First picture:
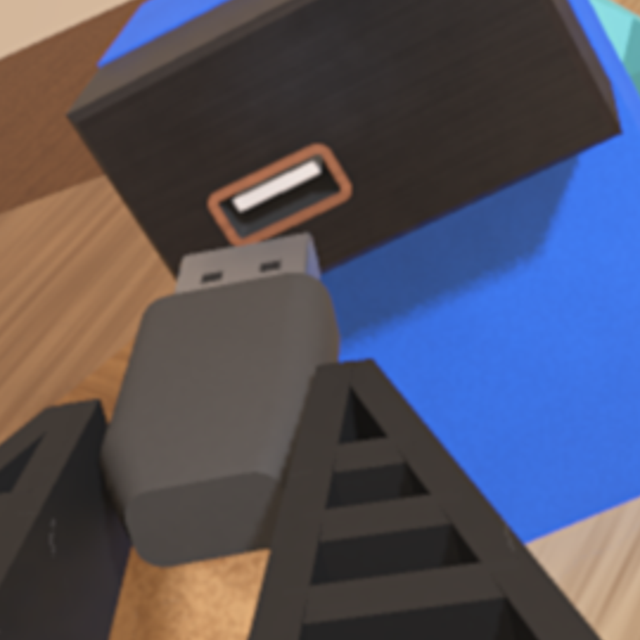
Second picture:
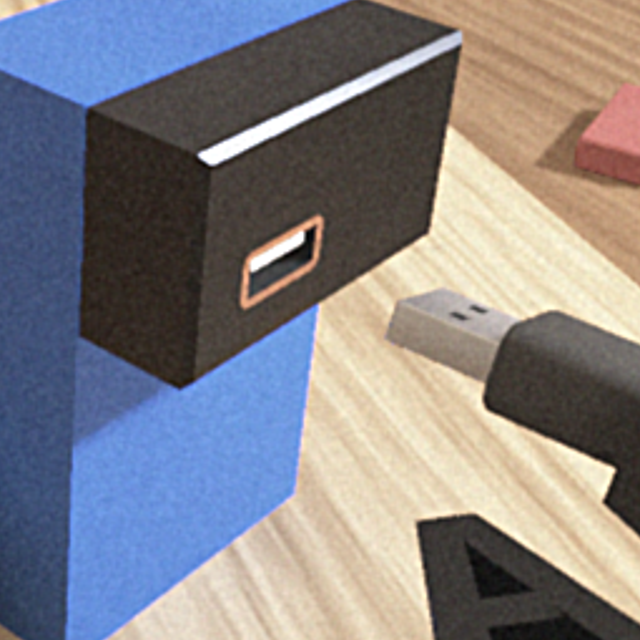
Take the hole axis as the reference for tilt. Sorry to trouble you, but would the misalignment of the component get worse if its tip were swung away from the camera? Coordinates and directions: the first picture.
Yes

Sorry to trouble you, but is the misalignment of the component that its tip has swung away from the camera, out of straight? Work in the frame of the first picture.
Yes

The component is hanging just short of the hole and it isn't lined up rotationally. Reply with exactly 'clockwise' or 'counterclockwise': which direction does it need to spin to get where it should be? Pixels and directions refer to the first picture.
counterclockwise

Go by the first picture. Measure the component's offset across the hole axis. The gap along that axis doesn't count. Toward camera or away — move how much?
0.8 mm away from the camera.

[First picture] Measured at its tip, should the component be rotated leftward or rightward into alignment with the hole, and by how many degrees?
Rightward, 4°

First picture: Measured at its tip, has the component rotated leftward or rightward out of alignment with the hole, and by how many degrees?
Leftward, 4°

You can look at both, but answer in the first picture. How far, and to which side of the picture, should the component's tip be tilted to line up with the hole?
4° to the right
